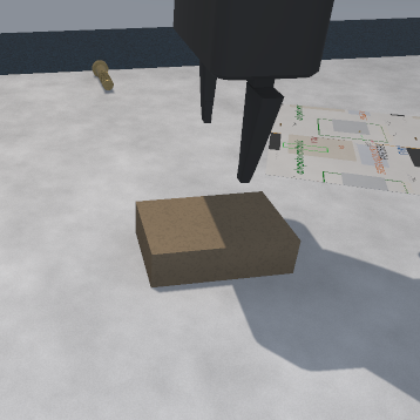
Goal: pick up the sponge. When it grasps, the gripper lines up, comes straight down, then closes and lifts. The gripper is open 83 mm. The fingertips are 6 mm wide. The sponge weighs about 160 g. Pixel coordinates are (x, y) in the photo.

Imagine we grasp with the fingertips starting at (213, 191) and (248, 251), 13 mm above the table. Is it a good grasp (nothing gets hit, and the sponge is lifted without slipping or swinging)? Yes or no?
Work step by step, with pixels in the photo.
Way in: a finger hits the sponge at (254, 233).
Answer: No
